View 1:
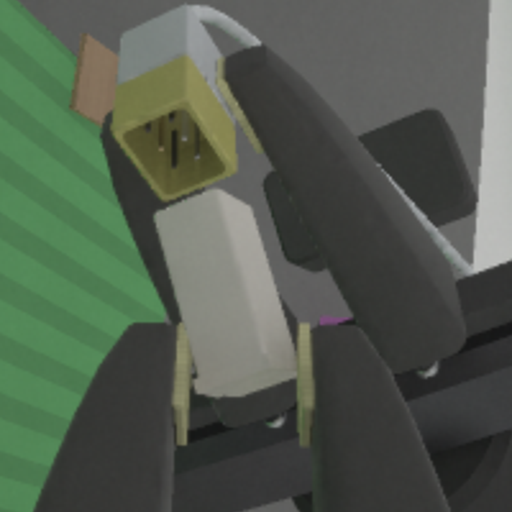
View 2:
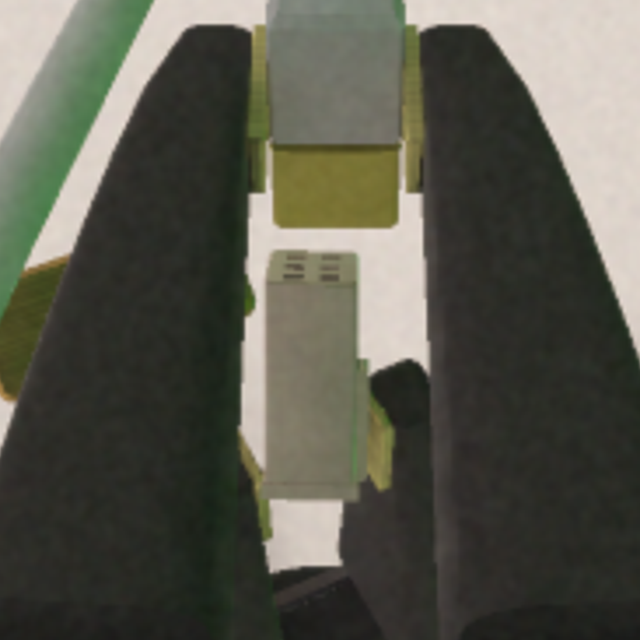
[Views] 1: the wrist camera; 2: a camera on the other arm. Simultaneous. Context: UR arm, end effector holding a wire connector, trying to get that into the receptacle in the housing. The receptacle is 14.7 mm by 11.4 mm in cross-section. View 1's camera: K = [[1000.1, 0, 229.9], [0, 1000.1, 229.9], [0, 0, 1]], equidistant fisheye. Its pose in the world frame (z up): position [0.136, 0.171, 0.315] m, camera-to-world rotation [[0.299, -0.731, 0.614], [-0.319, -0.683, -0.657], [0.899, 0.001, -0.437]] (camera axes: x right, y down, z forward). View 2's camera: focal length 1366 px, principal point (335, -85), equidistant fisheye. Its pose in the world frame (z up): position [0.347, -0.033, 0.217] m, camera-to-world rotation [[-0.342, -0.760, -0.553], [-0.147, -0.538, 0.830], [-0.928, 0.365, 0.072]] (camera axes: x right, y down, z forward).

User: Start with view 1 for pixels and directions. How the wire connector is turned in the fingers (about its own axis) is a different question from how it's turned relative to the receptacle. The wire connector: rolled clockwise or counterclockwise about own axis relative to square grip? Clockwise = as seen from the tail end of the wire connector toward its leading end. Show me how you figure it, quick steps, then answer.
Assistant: Across its leading end, its midline runs from (171, 223) to (235, 196)
Square in the fingers, that would run from (167, 219) to (238, 200)
So it's rolled about 22° counterclockwise
=> Counterclockwise

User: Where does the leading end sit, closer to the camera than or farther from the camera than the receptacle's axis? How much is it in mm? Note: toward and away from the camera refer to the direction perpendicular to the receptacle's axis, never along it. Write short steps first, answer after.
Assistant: View 1: leading end at (203, 210), receptacle at (175, 153)
View 2: leading end at (312, 265), receptacle at (335, 177)
Let g be the gap along the axis, d the offset away from view 1's camera, and s the offset to the right in view 1
s ≈ 4.3 mm
In view 1 it looks 8.4 mm out along the axis: 0.63 g + 0.78 d - 0.02 s = 8.4
In view 2 it looks -2.7 mm across the axis (right is positive): 0.48 d - 0.88 s = -2.7
Solving: g = 10.7 mm, d = 2.3 mm
=> Farther, 2.3 mm

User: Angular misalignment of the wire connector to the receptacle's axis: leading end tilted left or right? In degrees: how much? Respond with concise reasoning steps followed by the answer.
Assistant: Leading end at (203, 210)
20 mm back along its center line: (239, 335)
If it were straight, that would be at (204, 309)
The difference has a component of 37.2 px right
At about 7.15 px/mm, that's 37.2 / 7.15 = 5.2 mm
Its tail end leans asin(5.2 / 20) = 15° that way, so its leading end points left
=> Left, 15 deg

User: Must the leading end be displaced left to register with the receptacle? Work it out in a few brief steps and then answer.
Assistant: Leading end at (203, 210), receptacle at (175, 153)
Gap along the axis ≈ 10.9 mm
Pushed straight in, it lands at (202, 163)
Its miss has a component of 27.4 px right
Scale that way ≈ 6.36 px/mm
Offset = 27.4 / 6.36 = 4.3 mm
=> Yes

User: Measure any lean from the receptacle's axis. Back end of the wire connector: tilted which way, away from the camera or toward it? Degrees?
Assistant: Away from the camera, 28°

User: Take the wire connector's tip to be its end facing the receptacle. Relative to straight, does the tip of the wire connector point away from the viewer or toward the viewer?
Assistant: toward

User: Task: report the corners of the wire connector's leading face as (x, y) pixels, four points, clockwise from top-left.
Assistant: (150, 213), (216, 185), (252, 206), (190, 231)

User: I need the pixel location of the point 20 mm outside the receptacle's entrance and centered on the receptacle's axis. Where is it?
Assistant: (173, 241)

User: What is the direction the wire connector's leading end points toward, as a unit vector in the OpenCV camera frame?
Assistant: [-0.27, -0.91, 0.30]

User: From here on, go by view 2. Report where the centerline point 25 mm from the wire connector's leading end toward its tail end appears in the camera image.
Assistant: (311, 457)

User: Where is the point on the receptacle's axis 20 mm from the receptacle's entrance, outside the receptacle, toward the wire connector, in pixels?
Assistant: (335, 291)

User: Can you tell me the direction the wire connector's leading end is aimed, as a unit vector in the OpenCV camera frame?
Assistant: [0.01, -1.00, -0.03]

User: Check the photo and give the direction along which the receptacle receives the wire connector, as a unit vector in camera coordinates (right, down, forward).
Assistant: [0.00, -0.84, -0.54]

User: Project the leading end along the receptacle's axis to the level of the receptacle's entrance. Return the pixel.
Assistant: (311, 201)

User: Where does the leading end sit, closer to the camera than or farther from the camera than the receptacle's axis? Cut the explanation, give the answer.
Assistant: Closer

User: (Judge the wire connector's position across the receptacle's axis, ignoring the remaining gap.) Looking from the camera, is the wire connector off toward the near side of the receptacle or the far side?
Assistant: Near side

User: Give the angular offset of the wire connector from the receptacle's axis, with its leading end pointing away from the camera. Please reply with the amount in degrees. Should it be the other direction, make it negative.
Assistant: 31

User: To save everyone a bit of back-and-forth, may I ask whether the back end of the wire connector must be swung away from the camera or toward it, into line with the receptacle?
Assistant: Away
